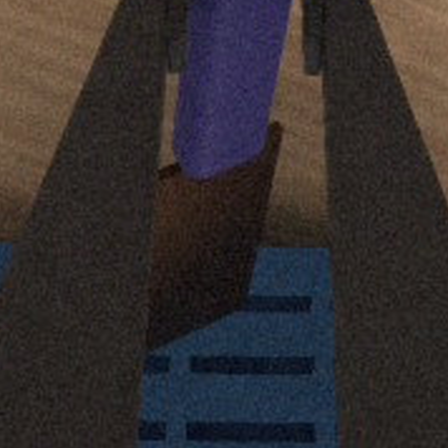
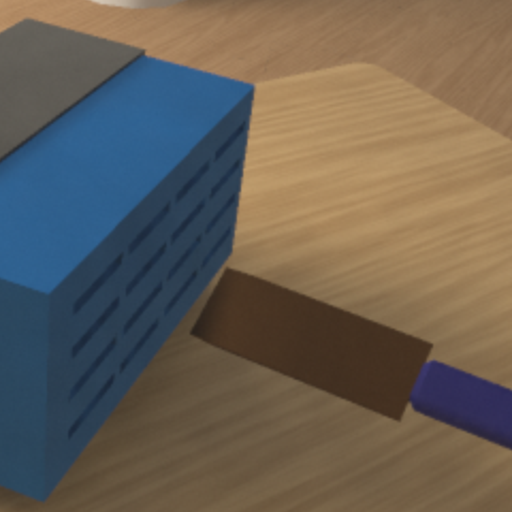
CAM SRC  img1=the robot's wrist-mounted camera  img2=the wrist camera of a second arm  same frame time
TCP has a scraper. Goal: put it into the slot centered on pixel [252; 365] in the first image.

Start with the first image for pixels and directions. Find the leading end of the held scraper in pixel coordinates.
[189, 331]
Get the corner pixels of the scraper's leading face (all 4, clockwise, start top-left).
[134, 354], [239, 304], [242, 308], [136, 359]
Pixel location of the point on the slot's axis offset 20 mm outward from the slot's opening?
[253, 320]
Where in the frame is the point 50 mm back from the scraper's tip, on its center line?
[209, 197]
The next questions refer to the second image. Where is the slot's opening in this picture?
[143, 307]
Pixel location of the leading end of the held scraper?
[208, 300]
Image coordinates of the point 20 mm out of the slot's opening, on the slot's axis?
[208, 328]
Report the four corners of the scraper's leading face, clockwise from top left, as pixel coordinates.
[226, 266], [226, 268], [190, 334], [189, 333]
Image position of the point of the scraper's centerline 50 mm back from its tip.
[368, 363]
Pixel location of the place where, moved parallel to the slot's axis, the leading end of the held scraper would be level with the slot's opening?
[161, 285]
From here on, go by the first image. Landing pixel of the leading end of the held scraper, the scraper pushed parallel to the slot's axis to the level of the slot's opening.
[190, 363]
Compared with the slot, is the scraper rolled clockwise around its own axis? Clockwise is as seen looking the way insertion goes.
No
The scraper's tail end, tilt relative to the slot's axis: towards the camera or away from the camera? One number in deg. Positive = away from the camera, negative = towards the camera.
0
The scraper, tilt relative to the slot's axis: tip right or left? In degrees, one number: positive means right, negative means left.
-5
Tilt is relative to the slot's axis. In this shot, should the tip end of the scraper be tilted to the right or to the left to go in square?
It should be tilted to the right.
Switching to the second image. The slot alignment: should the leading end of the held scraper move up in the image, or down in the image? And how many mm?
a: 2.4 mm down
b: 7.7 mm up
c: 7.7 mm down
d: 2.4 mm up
c
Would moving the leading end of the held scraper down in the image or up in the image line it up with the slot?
Down
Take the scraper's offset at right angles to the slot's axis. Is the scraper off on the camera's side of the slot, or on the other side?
the other side
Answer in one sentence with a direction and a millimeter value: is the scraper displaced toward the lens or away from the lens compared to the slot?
It is displaced 10.1 mm away from the lens.
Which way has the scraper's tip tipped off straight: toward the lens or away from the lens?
Away from the lens, by 4°.
